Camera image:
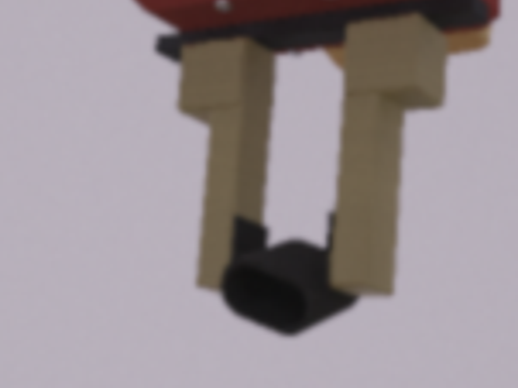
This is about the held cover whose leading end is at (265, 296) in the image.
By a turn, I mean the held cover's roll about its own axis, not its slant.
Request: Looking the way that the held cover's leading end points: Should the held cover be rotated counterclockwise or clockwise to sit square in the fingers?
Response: clockwise
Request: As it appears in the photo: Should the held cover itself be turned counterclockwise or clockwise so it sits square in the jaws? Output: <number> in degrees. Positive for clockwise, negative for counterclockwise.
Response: -21
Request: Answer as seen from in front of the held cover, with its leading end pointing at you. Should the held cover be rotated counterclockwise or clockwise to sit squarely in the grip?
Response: counterclockwise
